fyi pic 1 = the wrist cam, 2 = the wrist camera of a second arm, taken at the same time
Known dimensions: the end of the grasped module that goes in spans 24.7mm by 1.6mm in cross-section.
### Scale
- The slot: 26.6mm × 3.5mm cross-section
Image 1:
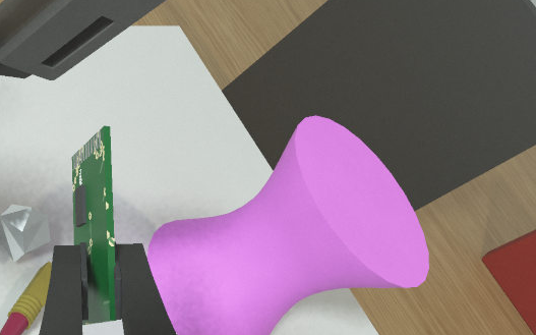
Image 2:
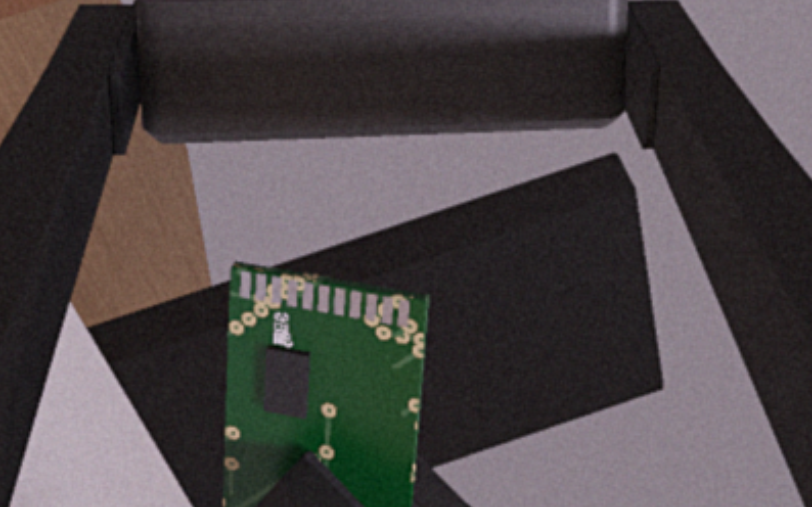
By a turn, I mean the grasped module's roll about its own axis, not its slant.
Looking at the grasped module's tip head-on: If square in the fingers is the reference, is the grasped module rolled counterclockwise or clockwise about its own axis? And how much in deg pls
17° counterclockwise
